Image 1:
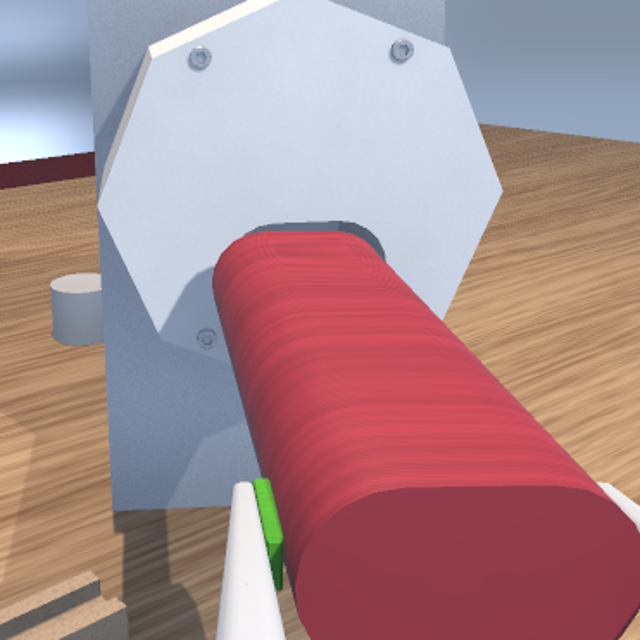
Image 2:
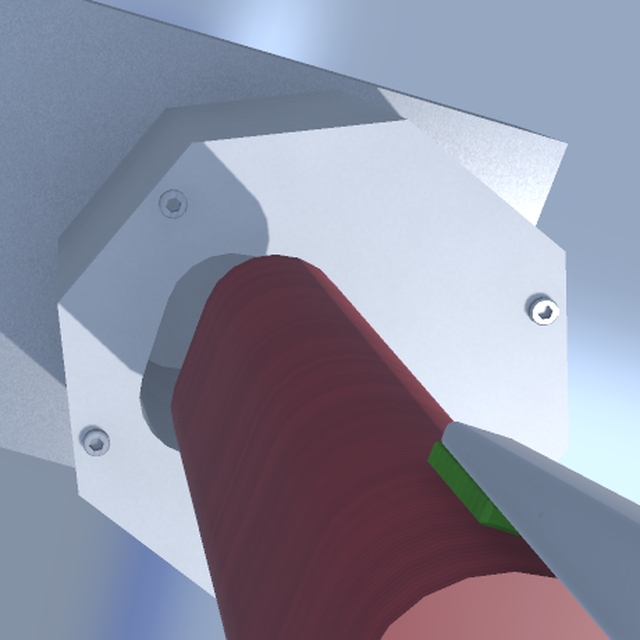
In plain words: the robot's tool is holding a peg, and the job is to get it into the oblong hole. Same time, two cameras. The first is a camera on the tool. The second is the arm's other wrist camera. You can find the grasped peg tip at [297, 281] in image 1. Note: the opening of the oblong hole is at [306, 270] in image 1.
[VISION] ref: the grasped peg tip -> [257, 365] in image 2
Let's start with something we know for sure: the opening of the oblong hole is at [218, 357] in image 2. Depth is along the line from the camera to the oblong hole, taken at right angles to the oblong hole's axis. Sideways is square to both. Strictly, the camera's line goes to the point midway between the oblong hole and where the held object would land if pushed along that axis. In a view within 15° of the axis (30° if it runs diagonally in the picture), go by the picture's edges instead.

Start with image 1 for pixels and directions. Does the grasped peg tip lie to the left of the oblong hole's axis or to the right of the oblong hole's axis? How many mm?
Left, 3.4 mm

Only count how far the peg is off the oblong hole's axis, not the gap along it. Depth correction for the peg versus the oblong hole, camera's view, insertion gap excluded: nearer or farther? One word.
farther

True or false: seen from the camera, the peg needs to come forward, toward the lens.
False

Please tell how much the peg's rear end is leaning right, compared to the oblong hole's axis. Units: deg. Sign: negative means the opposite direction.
0

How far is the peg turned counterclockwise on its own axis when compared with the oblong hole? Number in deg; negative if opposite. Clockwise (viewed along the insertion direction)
-2

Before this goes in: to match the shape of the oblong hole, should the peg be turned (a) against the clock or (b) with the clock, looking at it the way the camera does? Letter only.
a
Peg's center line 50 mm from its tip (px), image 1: [346, 366]
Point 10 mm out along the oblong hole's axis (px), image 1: [314, 282]
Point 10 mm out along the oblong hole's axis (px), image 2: [225, 374]
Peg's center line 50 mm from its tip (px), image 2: [315, 483]
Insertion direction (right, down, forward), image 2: [0.02, -0.22, 0.97]
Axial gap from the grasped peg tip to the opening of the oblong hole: 18.0 mm
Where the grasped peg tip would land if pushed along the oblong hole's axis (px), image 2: [242, 335]
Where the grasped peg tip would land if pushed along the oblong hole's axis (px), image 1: [285, 260]
